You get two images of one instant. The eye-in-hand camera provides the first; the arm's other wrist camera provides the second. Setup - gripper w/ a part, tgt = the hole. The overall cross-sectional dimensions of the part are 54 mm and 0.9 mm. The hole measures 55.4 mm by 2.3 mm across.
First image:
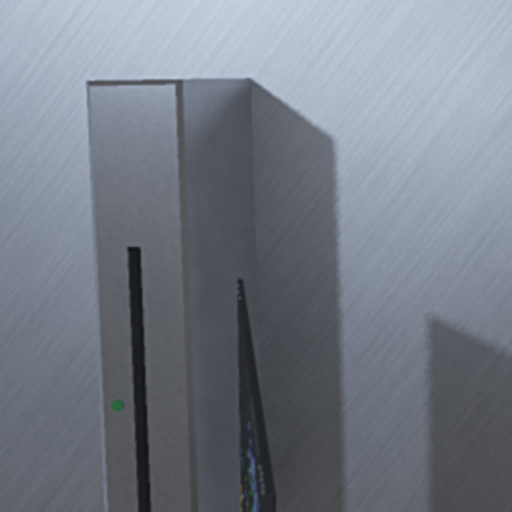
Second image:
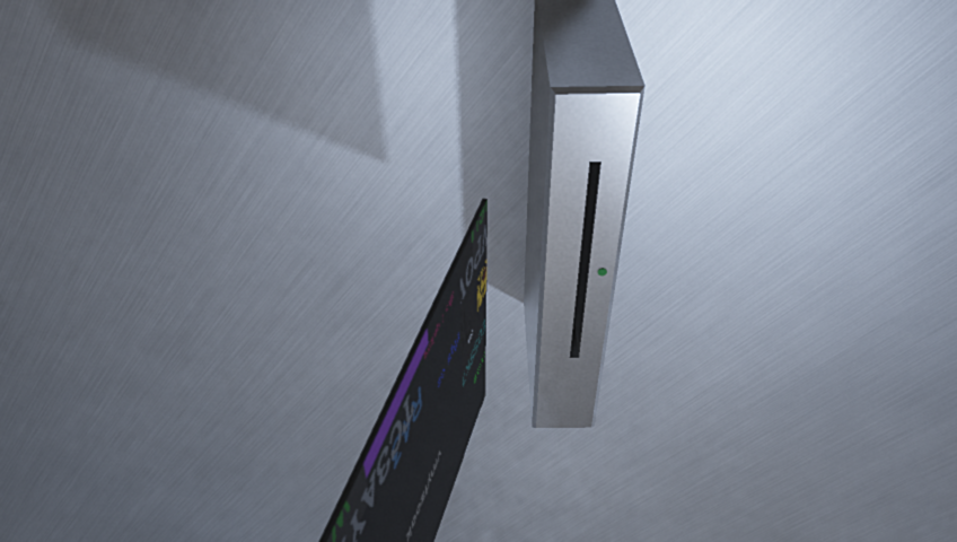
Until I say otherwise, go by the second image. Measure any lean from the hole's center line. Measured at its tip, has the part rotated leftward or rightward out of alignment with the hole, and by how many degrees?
Rightward, 16.0°

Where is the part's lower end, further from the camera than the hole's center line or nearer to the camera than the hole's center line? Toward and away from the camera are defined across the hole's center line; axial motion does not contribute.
nearer

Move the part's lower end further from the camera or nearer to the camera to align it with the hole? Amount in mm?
4.4 mm further

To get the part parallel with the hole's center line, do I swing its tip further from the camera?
no

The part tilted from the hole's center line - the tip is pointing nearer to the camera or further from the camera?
further
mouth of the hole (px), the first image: (140, 404)
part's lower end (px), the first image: (242, 444)
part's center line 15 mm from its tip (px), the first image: (245, 480)
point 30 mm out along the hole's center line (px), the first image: (65, 473)
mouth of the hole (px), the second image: (583, 271)
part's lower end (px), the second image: (484, 308)
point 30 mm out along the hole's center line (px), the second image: (601, 382)
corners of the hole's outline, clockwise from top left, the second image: (589, 162), (601, 162), (579, 357), (569, 357)
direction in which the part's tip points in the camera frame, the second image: [0.28, -0.64, 0.71]
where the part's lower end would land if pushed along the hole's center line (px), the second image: (484, 264)
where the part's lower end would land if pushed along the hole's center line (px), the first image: (262, 416)
